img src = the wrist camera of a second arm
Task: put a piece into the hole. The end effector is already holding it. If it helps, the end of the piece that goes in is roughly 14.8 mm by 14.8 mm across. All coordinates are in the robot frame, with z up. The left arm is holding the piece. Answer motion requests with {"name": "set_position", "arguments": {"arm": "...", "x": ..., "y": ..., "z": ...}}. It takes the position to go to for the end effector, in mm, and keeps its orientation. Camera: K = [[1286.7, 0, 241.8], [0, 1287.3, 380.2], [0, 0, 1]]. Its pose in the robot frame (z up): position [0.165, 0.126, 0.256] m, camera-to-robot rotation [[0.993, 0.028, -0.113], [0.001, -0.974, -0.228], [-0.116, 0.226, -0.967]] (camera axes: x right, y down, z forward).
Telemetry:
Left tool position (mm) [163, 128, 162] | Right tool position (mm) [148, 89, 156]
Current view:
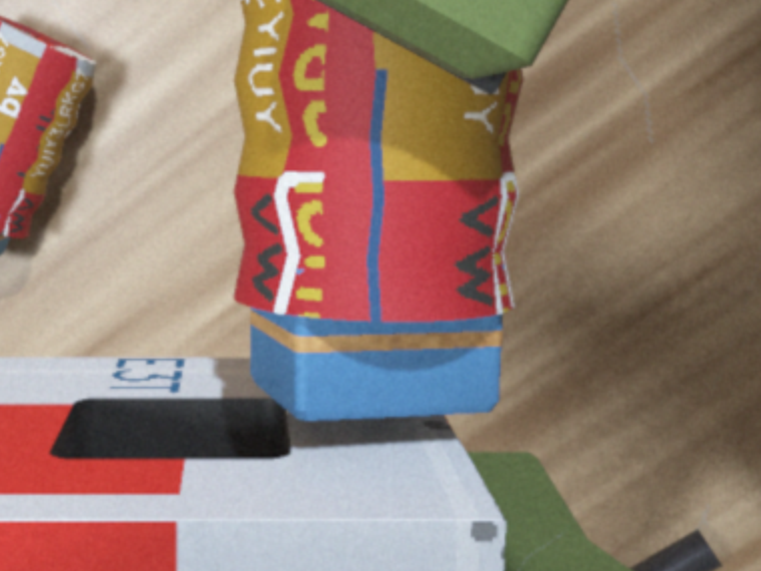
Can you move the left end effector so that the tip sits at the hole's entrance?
{"name": "set_position", "arguments": {"arm": "left", "x": 149, "y": 126, "z": 163}}
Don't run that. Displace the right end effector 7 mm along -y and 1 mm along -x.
{"name": "set_position", "arguments": {"arm": "right", "x": 147, "y": 82, "z": 156}}
